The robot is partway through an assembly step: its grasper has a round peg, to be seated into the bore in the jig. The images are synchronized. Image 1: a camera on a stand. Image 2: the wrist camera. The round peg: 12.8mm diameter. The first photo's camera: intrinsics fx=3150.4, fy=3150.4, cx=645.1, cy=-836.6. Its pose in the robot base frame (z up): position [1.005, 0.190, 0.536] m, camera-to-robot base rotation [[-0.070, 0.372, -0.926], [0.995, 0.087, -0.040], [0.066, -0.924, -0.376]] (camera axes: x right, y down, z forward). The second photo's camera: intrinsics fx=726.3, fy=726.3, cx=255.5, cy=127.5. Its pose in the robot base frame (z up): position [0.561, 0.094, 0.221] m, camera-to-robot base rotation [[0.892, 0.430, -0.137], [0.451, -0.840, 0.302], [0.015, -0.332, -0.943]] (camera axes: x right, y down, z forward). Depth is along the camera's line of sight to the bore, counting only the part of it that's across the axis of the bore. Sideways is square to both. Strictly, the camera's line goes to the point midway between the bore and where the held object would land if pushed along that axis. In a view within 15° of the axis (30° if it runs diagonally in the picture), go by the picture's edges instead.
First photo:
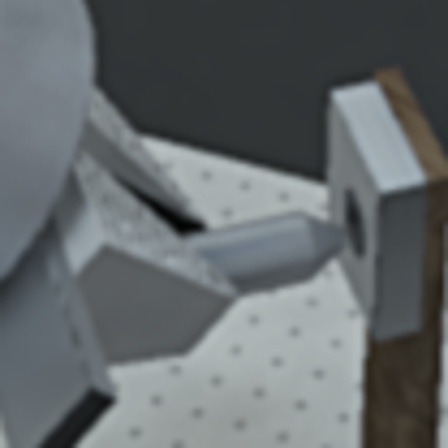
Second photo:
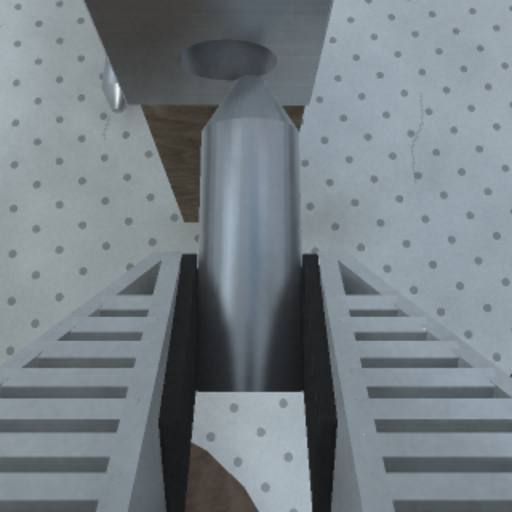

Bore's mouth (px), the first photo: (354, 223)
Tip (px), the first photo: (344, 236)
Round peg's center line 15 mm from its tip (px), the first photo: (266, 254)
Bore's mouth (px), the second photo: (228, 61)
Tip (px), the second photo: (250, 80)
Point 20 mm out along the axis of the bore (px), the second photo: (226, 204)
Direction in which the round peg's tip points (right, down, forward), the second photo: [0.00, -0.94, 0.33]
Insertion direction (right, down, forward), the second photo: [0.00, -0.94, 0.33]
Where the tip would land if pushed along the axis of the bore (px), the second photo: (250, 60)
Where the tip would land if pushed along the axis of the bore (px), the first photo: (359, 233)
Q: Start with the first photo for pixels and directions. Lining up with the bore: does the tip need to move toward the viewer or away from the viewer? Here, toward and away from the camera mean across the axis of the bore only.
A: Away
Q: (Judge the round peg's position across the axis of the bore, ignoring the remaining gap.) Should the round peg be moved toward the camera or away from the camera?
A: away from the camera
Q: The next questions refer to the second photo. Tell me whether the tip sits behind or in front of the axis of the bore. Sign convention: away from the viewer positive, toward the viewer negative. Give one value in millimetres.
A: -0.3
